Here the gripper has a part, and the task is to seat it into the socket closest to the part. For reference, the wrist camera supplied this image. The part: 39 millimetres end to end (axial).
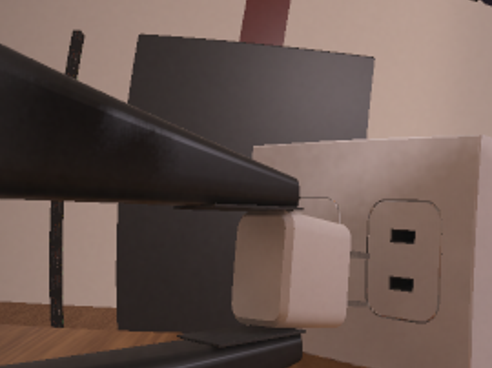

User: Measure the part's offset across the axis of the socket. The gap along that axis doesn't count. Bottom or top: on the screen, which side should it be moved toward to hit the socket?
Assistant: top

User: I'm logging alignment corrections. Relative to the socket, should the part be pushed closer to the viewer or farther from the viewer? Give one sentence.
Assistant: It should be pushed closer to the viewer.

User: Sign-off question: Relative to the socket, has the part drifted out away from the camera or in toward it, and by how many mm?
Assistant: Out away from the camera, 10.2 mm

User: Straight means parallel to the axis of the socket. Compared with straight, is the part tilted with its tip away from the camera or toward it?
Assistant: It's tilted with its tip away from the camera.

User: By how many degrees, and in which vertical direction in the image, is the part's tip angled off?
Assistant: 6° down

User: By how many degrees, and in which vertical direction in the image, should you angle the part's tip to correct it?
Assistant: 6° up

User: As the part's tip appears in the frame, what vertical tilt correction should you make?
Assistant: Tip tilted up
